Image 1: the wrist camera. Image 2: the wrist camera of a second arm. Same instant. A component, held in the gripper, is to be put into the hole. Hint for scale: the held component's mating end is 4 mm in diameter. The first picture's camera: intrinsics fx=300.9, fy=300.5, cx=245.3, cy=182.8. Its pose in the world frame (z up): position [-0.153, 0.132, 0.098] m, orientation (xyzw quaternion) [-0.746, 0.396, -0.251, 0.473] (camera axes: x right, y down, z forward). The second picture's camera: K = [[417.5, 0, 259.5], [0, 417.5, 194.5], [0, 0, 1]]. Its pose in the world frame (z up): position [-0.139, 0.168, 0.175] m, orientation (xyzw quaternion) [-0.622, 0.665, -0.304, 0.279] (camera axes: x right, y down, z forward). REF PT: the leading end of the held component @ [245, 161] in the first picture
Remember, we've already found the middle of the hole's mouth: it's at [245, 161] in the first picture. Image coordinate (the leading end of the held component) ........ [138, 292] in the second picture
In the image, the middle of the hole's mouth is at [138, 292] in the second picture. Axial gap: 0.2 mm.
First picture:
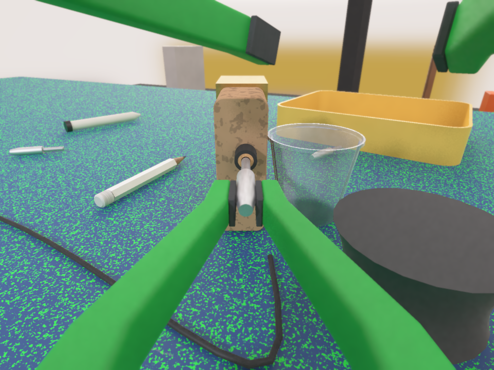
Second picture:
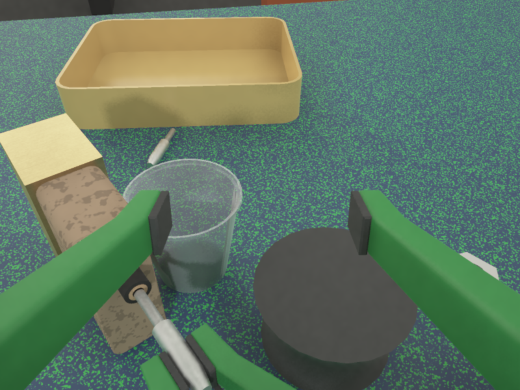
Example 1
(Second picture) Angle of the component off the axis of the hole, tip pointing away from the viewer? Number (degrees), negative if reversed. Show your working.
If it were straight, the component would be seen about 53° from end-on
It's seen about 53° from end-on
Its tail end leans 53 - 53 = 0°
Final answer: 0
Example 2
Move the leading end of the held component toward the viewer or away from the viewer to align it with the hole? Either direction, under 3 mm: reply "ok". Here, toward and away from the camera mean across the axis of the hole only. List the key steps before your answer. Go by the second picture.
The second picture: tip at [138, 292], hole at [138, 292]
The first picture: tip at [245, 161], hole at [245, 161]
Let g be the gap along the axis, d the offset away from the second picture's camera, and s the offset to the right in the second picture
s ≈ 0.0 mm
In the second picture it looks 0.1 mm out along the axis: 0.8 g + 0.61 d = 0.1
In the first picture it looks 0.0 mm out along the axis: 0.36 g + 0.92 d - 0.16 s = 0.0
Solving: g = 0.2 mm, d = -0.1 mm
Final answer: ok
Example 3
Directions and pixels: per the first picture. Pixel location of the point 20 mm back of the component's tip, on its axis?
[245, 178]
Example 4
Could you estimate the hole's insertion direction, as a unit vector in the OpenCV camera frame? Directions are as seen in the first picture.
[0.00, -0.43, 0.90]
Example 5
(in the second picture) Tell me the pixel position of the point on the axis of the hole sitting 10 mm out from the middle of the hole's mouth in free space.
[150, 311]
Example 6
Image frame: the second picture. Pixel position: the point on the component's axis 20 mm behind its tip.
[164, 331]
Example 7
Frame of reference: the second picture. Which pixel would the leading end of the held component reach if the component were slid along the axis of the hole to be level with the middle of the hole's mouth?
[138, 292]
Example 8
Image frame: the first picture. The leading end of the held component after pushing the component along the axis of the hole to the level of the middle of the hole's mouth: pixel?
[245, 161]
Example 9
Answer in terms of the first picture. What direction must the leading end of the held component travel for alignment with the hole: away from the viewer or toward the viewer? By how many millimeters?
0.0 mm
